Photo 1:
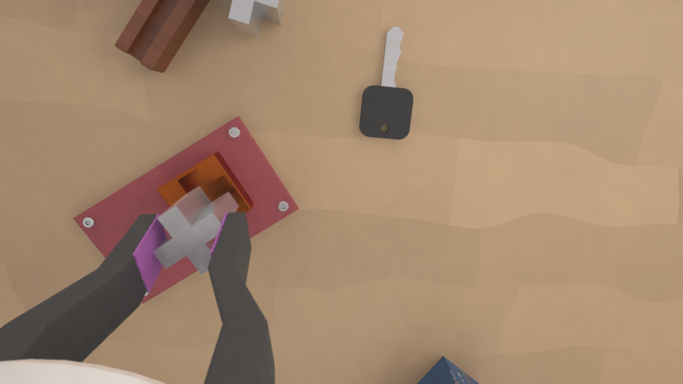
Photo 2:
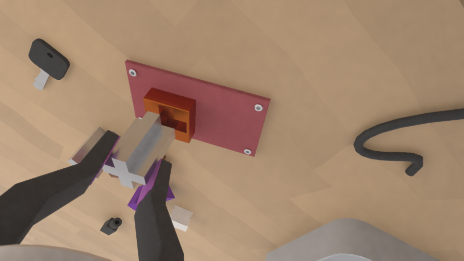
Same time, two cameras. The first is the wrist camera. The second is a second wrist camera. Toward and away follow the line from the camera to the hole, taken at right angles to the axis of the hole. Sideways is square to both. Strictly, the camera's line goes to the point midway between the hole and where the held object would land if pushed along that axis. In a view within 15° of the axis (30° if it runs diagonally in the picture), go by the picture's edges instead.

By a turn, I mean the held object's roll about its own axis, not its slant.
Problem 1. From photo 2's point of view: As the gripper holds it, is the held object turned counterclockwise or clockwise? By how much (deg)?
Counterclockwise, 31°
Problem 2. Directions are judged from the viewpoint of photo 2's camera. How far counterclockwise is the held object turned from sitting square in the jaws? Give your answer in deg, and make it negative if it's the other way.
31
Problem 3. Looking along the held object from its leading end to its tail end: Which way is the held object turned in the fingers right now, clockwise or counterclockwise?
Clockwise
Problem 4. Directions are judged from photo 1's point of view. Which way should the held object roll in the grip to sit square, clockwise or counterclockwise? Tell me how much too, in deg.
Clockwise, 31°
